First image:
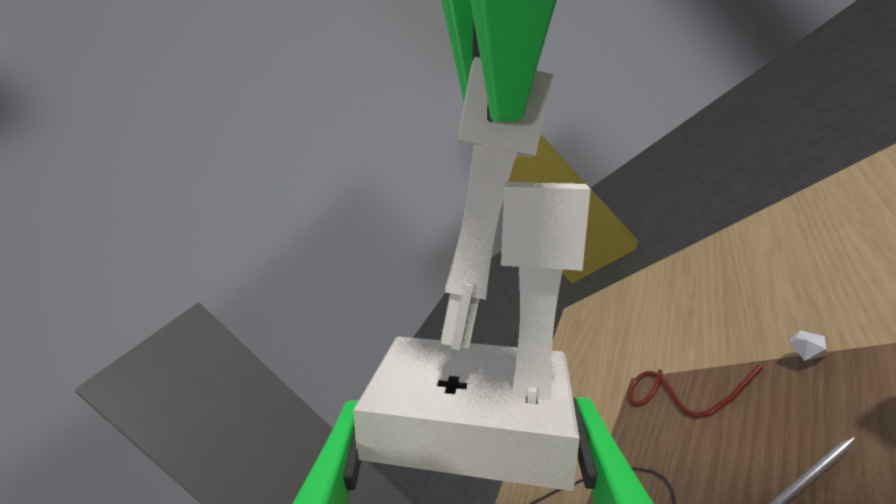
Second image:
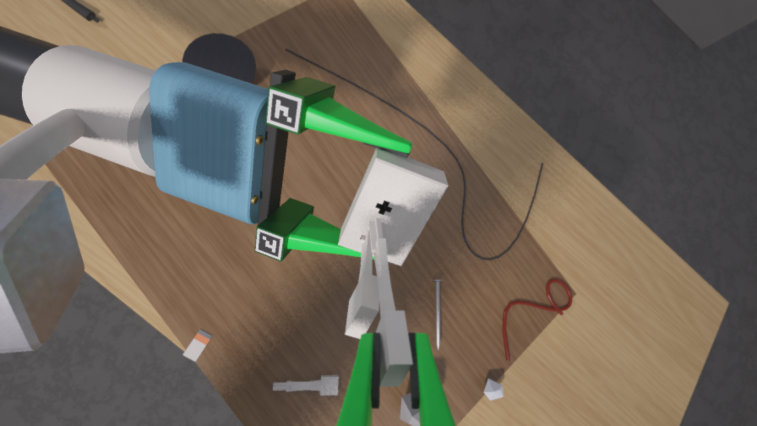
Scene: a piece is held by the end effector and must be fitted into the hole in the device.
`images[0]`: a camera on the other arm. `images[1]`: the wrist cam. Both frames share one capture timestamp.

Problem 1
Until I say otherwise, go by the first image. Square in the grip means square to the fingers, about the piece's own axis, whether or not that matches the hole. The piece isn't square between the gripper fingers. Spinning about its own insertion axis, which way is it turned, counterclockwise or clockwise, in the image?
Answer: clockwise
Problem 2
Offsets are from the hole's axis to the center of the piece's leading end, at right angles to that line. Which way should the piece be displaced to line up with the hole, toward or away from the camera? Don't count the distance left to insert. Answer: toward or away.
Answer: away
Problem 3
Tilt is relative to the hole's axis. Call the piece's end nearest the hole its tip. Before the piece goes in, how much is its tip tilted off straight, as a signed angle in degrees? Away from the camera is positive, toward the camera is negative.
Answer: -9.5°
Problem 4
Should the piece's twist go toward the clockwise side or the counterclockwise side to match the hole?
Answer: clockwise
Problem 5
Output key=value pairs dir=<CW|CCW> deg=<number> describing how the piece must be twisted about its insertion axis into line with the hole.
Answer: dir=CW deg=12.5
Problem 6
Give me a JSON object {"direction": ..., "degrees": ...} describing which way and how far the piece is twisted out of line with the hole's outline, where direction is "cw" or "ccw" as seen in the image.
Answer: {"direction": "ccw", "degrees": 12.5}
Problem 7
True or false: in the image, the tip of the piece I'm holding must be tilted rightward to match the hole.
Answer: True
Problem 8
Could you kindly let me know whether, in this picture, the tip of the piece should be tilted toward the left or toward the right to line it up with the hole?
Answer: The tip should be tilted toward the right.
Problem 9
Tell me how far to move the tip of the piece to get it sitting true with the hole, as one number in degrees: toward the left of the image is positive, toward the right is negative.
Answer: -10.8°
